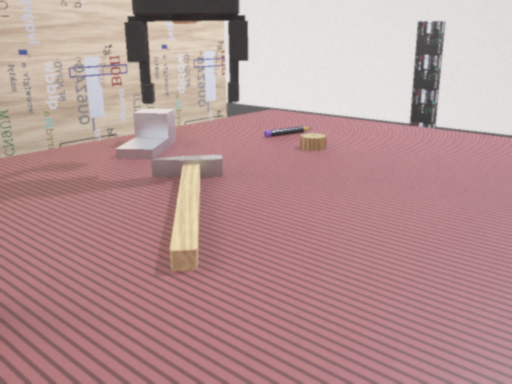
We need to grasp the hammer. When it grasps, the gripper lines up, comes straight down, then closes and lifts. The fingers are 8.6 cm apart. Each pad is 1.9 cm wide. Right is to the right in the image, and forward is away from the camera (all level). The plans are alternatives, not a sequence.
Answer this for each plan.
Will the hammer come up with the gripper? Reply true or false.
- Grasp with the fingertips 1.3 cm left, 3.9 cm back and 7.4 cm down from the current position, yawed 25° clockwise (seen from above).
true
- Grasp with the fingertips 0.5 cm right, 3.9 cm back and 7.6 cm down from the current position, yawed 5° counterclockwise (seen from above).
true
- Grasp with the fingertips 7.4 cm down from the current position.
false
